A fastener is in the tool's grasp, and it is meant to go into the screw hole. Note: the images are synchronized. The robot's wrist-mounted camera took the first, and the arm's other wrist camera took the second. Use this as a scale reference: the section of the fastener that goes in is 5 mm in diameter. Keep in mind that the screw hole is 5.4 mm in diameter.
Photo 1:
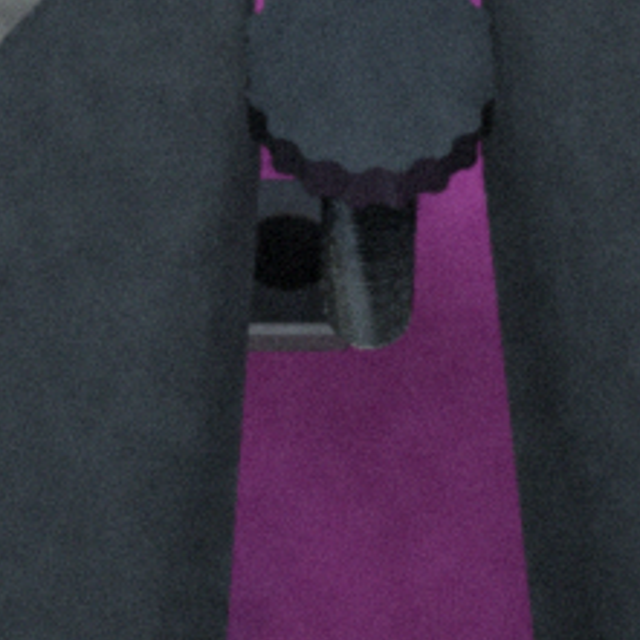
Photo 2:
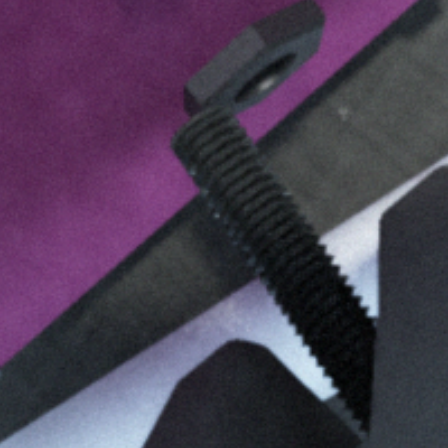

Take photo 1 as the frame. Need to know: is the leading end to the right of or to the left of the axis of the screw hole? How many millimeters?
Right, 4 mm
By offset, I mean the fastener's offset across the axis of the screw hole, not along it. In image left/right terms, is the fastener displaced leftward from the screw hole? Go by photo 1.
No
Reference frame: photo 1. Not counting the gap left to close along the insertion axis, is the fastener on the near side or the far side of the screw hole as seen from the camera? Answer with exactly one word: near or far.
near
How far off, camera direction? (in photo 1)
4 mm too close to the camera.
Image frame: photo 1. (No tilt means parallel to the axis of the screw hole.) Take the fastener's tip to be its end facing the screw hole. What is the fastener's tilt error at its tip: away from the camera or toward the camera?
The tip is off by 7.6° away from the camera.
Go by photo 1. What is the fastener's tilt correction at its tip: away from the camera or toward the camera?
The tip needs 7.6° toward the camera.
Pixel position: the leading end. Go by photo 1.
(368, 309)
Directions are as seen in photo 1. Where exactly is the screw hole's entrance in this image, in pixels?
(288, 250)
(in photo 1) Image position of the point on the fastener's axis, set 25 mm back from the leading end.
(369, 81)
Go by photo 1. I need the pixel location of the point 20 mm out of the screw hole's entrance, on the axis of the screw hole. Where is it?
(274, 29)
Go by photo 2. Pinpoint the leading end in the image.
(199, 126)
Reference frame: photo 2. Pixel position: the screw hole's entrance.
(265, 78)
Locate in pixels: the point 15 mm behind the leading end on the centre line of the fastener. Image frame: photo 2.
(325, 311)
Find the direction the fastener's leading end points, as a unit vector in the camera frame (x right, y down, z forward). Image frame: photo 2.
[-0.53, -0.78, 0.34]
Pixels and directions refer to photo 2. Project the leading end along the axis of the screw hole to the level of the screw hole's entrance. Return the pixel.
(195, 121)
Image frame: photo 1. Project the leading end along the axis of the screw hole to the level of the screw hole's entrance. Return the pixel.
(368, 313)
